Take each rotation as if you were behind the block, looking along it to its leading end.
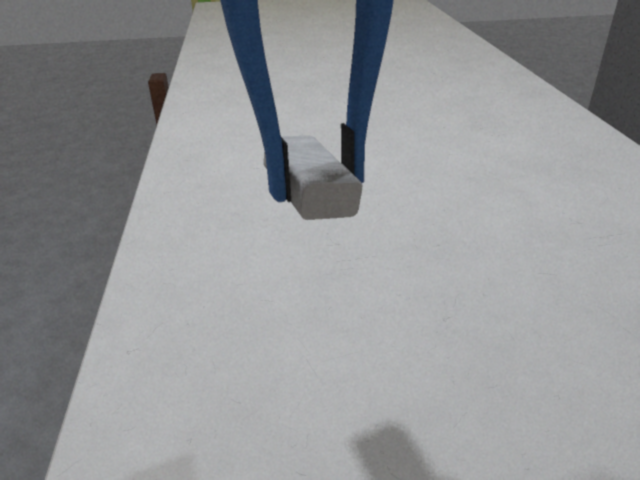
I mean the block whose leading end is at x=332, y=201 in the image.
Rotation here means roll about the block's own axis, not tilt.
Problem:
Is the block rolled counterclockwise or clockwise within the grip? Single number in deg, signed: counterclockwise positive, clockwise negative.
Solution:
10
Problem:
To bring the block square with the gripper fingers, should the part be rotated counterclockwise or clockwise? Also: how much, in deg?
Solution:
10 deg clockwise
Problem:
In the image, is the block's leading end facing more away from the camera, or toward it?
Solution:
toward
